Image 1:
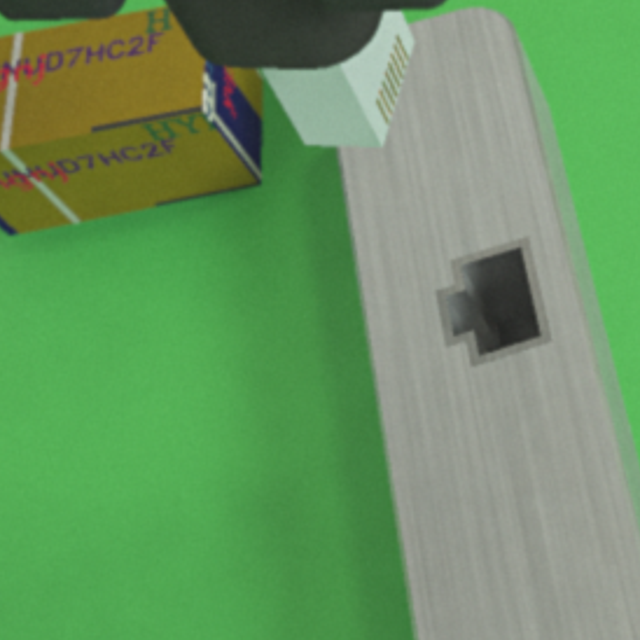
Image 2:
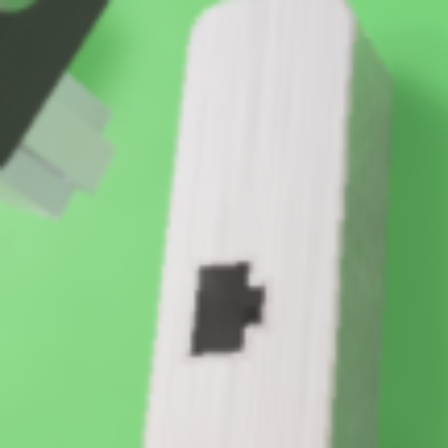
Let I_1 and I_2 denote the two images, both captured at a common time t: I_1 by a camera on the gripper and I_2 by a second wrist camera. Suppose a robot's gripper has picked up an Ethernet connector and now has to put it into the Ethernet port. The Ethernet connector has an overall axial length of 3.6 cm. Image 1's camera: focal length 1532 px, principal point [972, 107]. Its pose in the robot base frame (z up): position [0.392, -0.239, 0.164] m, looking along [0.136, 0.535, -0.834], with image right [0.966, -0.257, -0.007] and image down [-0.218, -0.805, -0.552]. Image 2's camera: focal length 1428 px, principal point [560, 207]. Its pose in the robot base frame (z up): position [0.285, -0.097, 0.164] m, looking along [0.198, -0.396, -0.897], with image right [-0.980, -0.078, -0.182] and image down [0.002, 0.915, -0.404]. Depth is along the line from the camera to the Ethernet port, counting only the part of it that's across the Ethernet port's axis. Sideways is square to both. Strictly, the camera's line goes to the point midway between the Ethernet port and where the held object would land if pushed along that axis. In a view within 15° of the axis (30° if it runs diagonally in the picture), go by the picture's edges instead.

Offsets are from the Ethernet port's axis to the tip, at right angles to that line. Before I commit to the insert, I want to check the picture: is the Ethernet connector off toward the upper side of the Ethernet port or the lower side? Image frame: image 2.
It's off toward the upper side in the picture.
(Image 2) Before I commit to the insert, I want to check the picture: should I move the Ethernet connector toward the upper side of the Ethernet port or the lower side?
Move it toward the lower side in the picture.
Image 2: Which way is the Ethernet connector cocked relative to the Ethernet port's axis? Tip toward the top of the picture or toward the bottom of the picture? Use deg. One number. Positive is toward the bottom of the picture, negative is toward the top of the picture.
-3
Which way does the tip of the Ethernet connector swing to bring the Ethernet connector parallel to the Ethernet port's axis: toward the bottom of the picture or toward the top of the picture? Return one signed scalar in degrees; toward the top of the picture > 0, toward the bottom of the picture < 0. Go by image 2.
-3
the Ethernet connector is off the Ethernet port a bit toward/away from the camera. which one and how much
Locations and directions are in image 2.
toward, 0.9 mm
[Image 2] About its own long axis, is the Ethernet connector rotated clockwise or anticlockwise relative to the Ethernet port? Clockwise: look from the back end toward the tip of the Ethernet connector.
clockwise
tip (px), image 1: [362, 93]
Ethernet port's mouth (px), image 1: [500, 300]
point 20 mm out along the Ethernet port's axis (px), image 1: [448, 211]
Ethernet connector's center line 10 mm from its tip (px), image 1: [325, 22]
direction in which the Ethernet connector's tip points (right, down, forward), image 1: [-0.02, 0.59, 0.81]
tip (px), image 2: [60, 158]
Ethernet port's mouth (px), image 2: [220, 308]
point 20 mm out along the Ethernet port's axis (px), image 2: [148, 246]
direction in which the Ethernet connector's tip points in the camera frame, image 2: [0.22, 0.37, 0.90]
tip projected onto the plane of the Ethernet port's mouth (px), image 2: [230, 307]
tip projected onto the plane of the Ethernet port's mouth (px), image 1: [489, 304]
